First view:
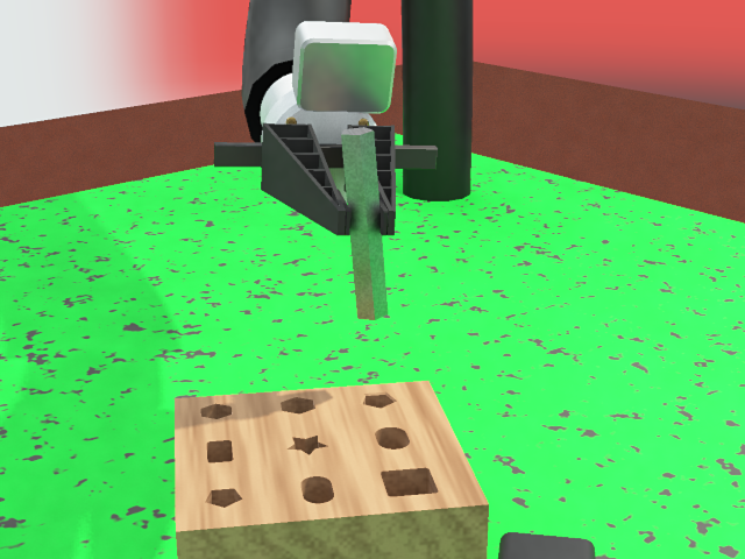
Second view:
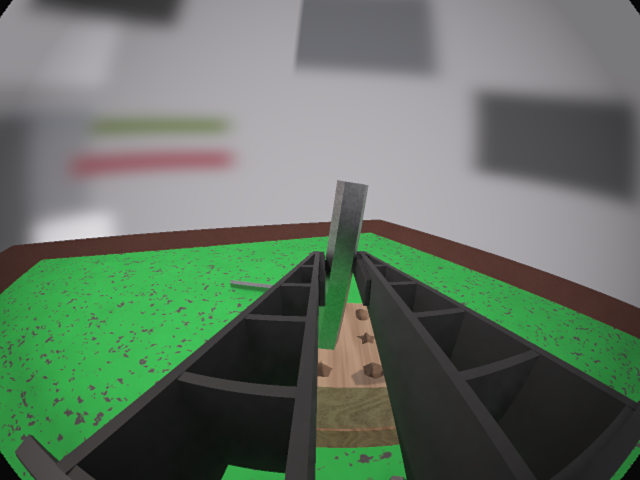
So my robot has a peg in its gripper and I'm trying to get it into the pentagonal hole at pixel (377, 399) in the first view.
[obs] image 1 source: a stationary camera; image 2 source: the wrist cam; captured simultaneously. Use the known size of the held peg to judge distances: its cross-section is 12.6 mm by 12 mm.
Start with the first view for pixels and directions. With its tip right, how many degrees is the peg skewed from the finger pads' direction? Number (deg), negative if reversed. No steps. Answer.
8

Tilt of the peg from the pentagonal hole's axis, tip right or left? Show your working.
Tip at x=371, y=314
50 mm back along its center line: x=361, y=195
If it were straight, that would be at x=371, y=194
The difference has a component of 10.0 px left
At about 2.58 px/mm, that's 10.0 / 2.58 = 3.9 mm
Its top leans asin(3.9 / 50) = 4° that way, so its tip points right
Answer: right

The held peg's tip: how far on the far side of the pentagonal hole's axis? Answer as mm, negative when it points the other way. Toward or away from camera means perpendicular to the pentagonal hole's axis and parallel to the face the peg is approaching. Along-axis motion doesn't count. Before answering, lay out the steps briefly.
The first view: tip at x=371, y=314, pentagonal hole at x=377, y=399
The second view: tip at x=325, y=342, pentagonal hole at x=321, y=369
Let g be the gap along the axis, d the offset away from the first view's camera, and s the offset to the right in the first view
s ≈ -2.3 mm
In the first view it looks 34.0 mm out along the axis: 0.9 g + 0.44 d = 34.0
In the second view it looks 13.7 mm out along the axis: 0.7 g - 0.71 d + 0.09 s = 13.7
Solving: g = 32.0 mm, d = 11.9 mm
Answer: 11.9

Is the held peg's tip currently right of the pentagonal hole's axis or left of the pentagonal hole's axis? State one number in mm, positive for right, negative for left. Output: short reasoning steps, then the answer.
Tip at x=371, y=314, pentagonal hole at x=377, y=399
Gap along the axis ≈ 32.1 mm
Pushed straight in, it lands at x=371, y=386
Its miss has a component of 5.7 px left
Scale that way ≈ 2.46 px/mm
Offset = 5.7 / 2.46 = 2.3 mm
Answer: -2.3

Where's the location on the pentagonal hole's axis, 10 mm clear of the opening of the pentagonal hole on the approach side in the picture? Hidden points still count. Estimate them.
x=377, y=377

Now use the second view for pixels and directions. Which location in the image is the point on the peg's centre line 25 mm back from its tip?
x=333, y=299

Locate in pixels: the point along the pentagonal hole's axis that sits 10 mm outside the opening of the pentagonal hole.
x=322, y=357

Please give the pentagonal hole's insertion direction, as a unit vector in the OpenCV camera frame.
[-0.06, 0.97, 0.24]

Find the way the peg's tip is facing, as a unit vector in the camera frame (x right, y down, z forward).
[-0.14, 0.96, 0.25]

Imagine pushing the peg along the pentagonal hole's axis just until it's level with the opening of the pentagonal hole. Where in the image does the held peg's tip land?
x=321, y=383

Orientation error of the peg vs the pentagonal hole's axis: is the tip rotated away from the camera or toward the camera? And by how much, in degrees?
0°
